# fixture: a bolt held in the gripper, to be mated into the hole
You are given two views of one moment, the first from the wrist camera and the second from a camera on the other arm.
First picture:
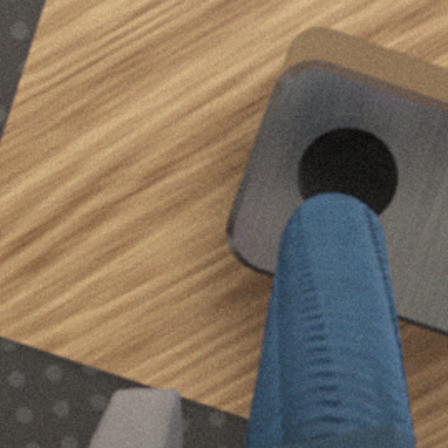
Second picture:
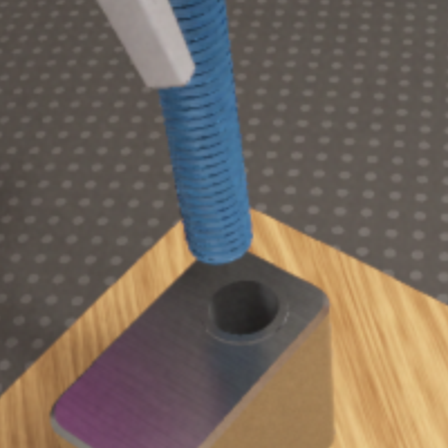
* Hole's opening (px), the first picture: (347, 177)
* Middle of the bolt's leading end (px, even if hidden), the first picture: (332, 241)
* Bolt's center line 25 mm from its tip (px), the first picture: (332, 302)
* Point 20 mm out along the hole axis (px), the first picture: (349, 209)
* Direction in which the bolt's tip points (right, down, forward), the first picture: [0.00, -0.10, 0.99]
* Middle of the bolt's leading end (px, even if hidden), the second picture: (219, 241)
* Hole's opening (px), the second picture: (243, 307)
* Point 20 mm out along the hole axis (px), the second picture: (235, 253)
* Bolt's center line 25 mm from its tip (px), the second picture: (207, 163)
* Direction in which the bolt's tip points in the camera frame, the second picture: [0.02, 0.53, 0.85]
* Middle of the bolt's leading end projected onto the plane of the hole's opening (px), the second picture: (228, 295)
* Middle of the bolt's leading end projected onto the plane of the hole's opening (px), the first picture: (332, 204)

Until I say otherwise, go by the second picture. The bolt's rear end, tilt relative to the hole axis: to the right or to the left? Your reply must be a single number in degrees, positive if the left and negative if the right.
0

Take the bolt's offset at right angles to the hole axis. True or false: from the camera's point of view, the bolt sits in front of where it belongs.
False

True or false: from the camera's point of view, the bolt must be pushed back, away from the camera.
False

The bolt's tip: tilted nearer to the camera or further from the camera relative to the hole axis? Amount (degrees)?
0°

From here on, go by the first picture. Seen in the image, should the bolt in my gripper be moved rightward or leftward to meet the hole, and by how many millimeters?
Rightward, 2.6 mm

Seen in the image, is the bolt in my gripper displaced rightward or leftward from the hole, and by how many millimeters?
Leftward, 2.6 mm
